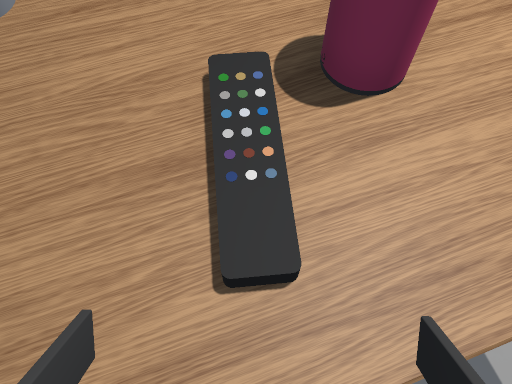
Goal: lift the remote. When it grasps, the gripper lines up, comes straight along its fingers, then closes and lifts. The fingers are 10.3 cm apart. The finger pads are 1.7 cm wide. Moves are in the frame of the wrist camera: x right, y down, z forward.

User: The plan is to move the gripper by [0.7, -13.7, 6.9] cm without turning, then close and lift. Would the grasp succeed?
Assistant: No.
